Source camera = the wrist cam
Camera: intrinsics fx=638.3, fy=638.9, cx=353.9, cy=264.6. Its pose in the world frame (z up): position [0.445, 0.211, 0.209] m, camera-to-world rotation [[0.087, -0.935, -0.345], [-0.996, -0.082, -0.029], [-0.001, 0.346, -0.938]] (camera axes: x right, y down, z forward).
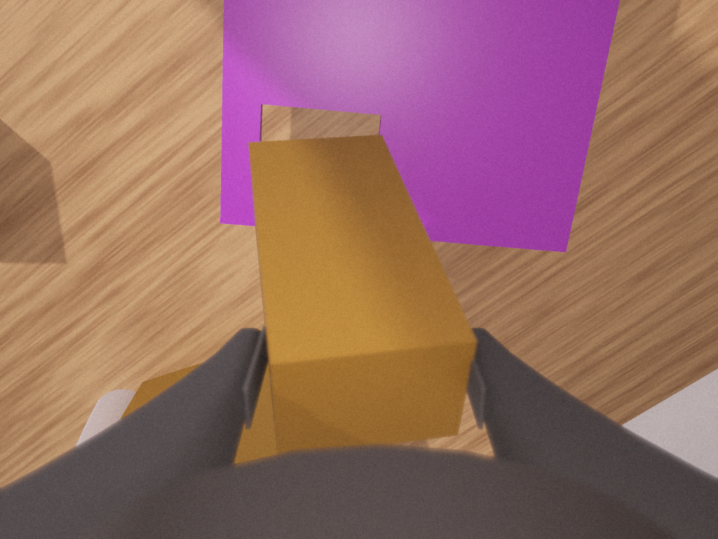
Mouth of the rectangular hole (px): [318, 154]
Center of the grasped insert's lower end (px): [316, 181]
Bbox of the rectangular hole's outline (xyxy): [257, 104, 381, 201]
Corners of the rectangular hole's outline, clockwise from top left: [260, 104], [381, 114], [372, 201], [257, 191]
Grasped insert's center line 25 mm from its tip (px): [330, 236]
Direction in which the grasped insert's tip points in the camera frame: [-0.17, -0.61, 0.77]
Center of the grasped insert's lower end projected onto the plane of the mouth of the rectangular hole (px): [321, 162]
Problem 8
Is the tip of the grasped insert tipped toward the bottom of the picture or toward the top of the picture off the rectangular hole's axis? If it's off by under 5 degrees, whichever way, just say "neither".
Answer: Up
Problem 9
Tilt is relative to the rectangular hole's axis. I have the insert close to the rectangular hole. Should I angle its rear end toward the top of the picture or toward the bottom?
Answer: Top
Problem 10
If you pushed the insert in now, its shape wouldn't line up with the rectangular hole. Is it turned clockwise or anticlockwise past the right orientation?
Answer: It's turned anticlockwise past it.
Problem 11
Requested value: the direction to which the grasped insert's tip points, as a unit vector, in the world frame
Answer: [0.29, 0.20, -0.94]
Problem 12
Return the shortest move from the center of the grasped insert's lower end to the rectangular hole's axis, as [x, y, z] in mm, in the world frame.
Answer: [2.4, 1.1, 0.0]
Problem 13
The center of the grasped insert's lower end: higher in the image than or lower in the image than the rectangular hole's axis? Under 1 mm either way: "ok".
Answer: Lower
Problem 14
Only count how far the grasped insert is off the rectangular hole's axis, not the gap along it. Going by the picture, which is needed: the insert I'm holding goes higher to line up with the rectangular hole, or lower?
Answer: higher
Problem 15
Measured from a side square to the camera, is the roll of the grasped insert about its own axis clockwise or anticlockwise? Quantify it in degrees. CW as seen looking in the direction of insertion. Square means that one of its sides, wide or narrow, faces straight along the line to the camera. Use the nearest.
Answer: 12 degrees clockwise
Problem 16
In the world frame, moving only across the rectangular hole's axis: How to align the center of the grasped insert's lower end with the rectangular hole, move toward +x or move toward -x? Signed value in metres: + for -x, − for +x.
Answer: -0.002
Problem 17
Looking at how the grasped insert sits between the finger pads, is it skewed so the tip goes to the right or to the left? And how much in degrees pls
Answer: 10 degrees left
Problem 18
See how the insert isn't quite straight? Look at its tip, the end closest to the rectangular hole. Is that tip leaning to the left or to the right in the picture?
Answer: Left
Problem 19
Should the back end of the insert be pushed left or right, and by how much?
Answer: Left, 10°
